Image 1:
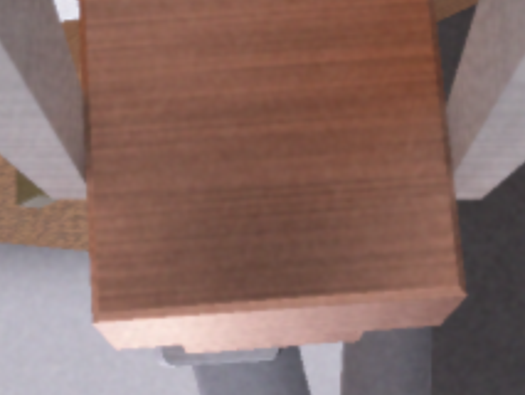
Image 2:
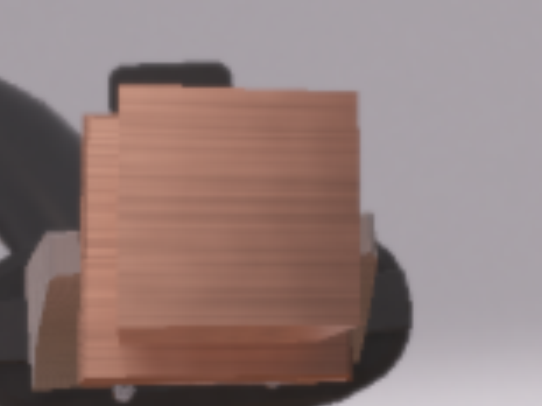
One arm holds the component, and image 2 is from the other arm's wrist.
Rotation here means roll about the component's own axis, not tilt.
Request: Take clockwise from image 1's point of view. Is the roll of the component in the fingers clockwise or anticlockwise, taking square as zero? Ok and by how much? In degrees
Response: 4° anticlockwise
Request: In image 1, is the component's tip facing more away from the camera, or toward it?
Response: Away
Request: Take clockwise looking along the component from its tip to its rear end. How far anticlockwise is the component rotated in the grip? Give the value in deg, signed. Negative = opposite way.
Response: -4
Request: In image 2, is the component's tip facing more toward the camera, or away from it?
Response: Toward
